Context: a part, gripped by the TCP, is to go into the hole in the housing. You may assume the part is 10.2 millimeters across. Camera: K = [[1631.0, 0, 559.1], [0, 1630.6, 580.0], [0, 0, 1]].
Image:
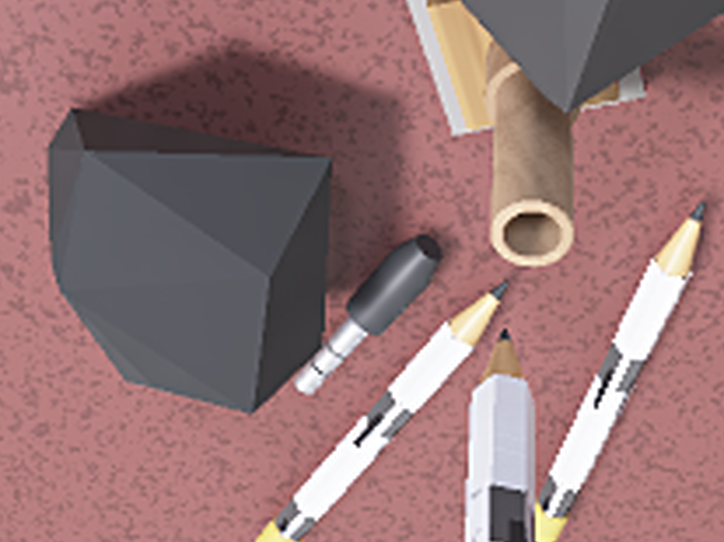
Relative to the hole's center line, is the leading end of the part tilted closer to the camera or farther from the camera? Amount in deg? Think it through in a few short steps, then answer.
If it were straight, the part would be seen about 43° from end-on
It's seen about 33° from end-on
Its back end leans 43 - 33 = 10° closer to the camera, so its leading end points farther from the camera
Answer: farther, 10 deg

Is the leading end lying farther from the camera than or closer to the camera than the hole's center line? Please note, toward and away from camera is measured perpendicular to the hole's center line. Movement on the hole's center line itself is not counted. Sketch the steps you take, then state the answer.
Leading end at [504, 331], hole at [532, 235]
Gap along the axis ≈ 35.8 mm
Pushed straight in, it lands at [507, 193]
Its miss has a component of 41.7 px closer to the camera
Scale that way ≈ 4.4 px/mm
Offset = 41.7 / 4.4 = 9.5 mm
Answer: closer

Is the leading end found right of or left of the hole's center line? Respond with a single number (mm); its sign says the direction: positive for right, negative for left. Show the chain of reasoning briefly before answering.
Leading end at [504, 331], hole at [532, 235]
Gap along the axis ≈ 35.8 mm
Pushed straight in, it lands at [507, 193]
Its miss has a component of 25.3 px left
Scale that way ≈ 5.52 px/mm
Offset = 25.3 / 5.52 = 4.6 mm
Answer: -4.6
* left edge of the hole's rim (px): [503, 235]
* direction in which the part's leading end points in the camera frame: [-0.01, -0.67, 0.74]
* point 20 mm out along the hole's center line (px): [532, 310]
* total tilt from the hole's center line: 10 deg
